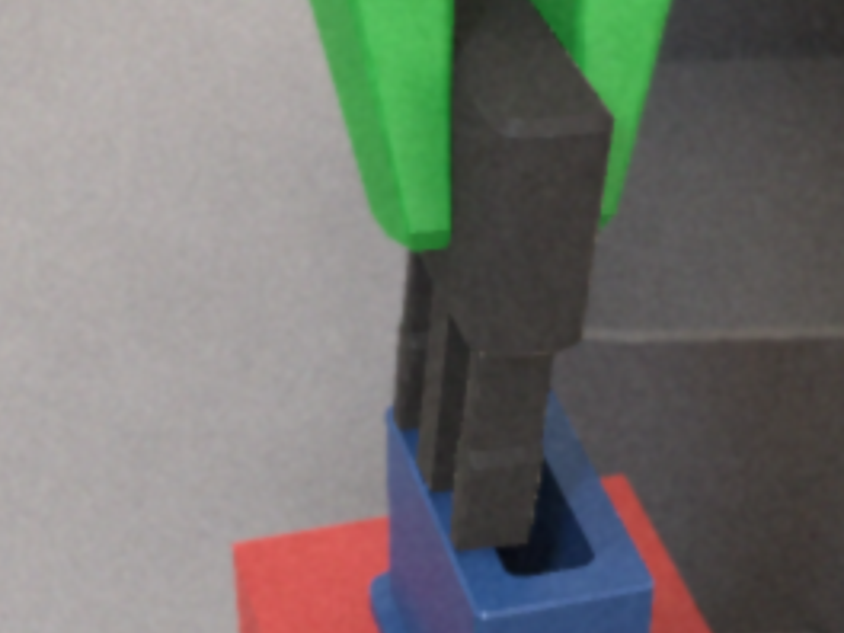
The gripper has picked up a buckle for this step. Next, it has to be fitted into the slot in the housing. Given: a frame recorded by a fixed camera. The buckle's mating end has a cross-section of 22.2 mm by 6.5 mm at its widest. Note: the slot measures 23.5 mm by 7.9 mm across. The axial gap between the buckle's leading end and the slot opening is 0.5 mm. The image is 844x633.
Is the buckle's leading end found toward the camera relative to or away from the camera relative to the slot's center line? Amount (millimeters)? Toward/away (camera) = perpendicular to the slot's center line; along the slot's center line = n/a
Away, 0.9 mm

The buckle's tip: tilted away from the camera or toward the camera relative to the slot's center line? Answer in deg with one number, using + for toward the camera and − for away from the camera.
1

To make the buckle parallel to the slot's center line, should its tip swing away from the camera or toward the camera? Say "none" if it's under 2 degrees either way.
none

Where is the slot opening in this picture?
(513, 488)

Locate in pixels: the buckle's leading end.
(458, 477)

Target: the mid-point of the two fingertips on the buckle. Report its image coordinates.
(492, 234)

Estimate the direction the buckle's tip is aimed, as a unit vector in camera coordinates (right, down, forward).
[-0.02, 0.76, 0.65]

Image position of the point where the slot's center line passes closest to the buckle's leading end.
(513, 484)

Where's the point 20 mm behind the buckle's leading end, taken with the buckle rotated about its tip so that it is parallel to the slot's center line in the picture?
(459, 283)

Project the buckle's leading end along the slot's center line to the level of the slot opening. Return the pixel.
(458, 482)

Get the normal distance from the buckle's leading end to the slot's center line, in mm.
4.9 mm
